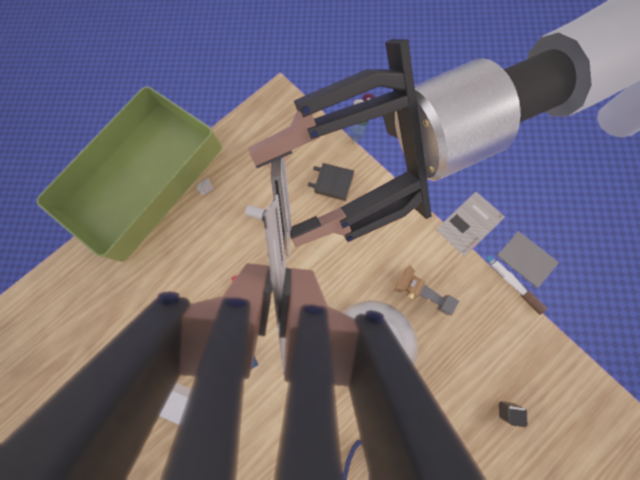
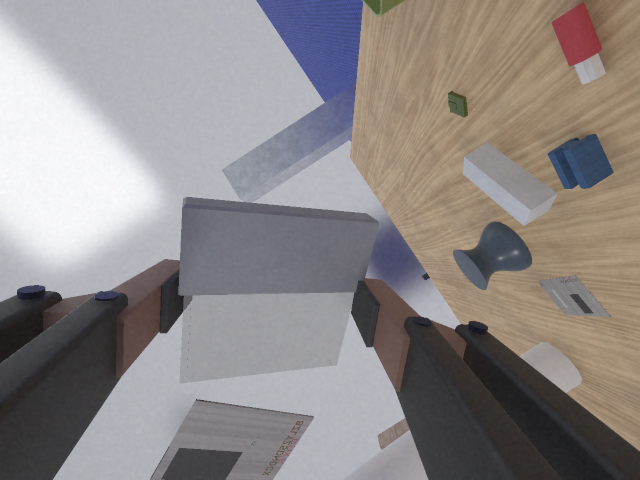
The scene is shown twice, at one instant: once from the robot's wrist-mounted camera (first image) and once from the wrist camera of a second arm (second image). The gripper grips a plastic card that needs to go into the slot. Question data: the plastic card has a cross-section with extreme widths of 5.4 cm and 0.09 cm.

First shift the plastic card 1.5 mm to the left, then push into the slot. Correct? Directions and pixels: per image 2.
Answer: No. Swing the plastic card's back end 20 degrees to the right and 7 degrees away from the viewer, pivoting on its tip. Then make that move, and guide it straight in.

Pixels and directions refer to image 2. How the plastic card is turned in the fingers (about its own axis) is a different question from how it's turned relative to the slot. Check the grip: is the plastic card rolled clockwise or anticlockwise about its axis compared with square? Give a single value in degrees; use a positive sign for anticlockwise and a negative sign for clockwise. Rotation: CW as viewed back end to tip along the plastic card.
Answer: 13
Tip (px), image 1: (282, 241)
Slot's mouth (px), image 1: (281, 221)
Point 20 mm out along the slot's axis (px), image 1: (281, 238)
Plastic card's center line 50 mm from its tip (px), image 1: (279, 267)
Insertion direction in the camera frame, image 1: [-0.10, -0.55, 0.83]
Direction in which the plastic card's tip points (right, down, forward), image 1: [-0.09, -0.21, 0.97]
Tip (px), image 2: (261, 408)
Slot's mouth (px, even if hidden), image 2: (263, 368)
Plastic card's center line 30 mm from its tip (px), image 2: (227, 462)
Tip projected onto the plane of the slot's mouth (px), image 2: (267, 368)
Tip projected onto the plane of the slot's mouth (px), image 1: (282, 223)
